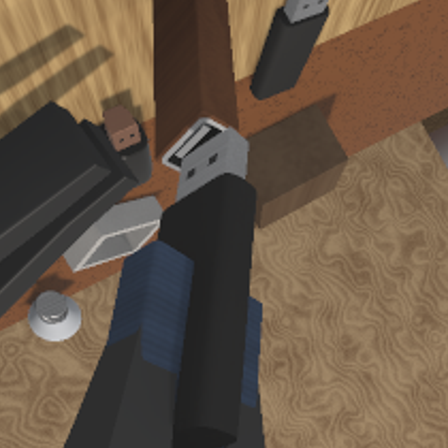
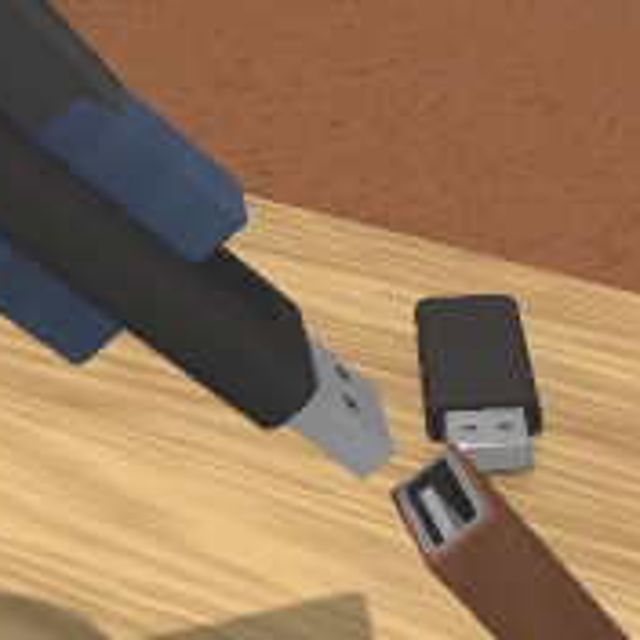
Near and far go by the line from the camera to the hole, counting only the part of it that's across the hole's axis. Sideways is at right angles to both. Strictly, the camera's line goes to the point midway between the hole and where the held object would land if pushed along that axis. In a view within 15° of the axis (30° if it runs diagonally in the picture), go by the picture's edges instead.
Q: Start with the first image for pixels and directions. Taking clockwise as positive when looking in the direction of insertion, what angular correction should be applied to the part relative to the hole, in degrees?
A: -7.8°

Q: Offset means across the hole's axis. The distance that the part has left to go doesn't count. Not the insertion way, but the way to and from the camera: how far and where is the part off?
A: 6.7 mm too close to the camera

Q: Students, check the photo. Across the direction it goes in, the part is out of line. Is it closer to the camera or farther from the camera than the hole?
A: Closer

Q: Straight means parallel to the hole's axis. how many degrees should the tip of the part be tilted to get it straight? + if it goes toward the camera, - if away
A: +2.7°

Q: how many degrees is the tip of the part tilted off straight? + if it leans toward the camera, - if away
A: -2.7°

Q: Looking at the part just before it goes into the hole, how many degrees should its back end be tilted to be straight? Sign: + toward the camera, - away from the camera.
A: -2.7°

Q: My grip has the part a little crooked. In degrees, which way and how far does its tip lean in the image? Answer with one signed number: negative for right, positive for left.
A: -7.9°

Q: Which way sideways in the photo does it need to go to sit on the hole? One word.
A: left
